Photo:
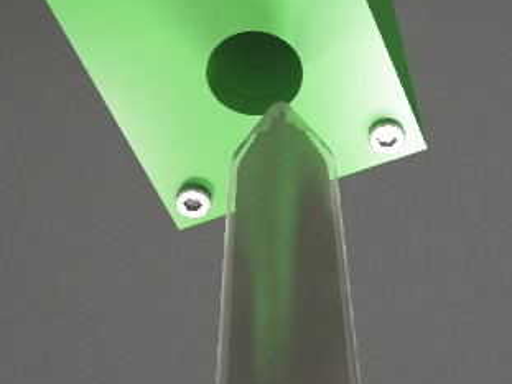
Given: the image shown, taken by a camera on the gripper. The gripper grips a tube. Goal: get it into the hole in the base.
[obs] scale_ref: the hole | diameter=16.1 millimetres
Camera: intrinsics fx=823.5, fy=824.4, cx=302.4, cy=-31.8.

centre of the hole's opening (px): (254, 74)
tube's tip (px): (281, 111)
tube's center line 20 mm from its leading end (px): (283, 200)
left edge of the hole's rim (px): (205, 70)
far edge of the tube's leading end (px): (280, 121)
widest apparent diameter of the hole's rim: 97 px
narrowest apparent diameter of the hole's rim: 84 px
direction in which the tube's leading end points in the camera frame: [-0.04, -0.46, 0.89]
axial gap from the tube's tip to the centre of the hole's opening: 7.1 mm
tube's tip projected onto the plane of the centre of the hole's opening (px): (282, 88)

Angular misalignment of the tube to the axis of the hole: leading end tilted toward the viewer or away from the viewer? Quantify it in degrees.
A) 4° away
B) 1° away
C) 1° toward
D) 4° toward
D

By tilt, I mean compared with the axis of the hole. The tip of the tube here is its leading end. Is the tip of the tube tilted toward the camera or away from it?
toward

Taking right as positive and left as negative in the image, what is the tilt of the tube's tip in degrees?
-3°

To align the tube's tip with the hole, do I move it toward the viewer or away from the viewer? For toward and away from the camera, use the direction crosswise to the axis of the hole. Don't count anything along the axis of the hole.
toward

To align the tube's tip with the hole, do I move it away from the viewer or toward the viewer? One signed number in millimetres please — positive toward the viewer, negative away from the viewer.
2.3

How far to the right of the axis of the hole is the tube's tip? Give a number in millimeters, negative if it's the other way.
4.7
